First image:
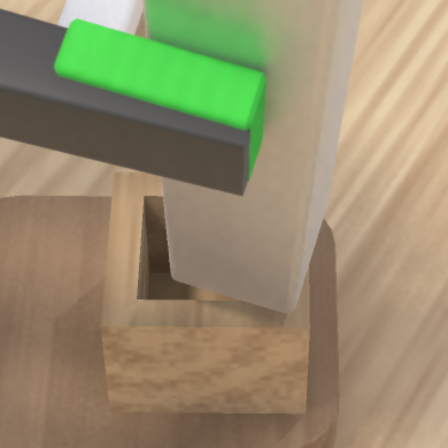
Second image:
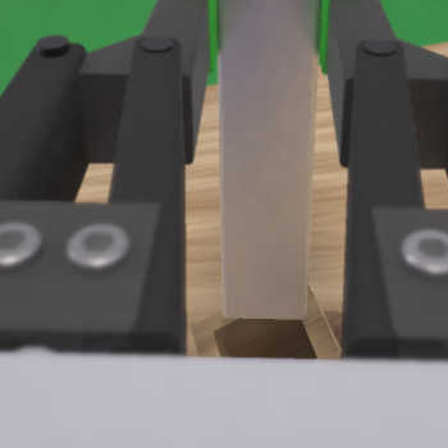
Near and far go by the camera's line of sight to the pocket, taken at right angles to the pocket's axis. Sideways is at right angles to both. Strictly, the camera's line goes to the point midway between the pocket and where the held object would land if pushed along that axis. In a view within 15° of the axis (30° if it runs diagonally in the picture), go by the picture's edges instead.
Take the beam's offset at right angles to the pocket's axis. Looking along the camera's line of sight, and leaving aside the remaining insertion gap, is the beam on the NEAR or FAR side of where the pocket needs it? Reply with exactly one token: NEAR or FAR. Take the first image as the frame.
NEAR
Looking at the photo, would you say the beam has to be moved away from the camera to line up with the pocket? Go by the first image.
Yes
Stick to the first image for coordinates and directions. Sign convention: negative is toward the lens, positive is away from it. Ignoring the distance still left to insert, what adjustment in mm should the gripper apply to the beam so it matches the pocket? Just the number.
6.4
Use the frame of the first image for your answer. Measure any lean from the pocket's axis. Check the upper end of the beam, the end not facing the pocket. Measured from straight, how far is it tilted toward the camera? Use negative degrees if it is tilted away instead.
22°
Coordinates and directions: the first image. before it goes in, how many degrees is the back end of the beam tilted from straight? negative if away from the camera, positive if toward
+22°
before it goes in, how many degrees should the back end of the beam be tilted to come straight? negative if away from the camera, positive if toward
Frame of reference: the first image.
-22°
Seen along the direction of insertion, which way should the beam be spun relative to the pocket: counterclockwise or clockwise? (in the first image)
It should be spun counterclockwise.
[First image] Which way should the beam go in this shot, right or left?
It should go left.
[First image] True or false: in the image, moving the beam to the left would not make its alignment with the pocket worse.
True
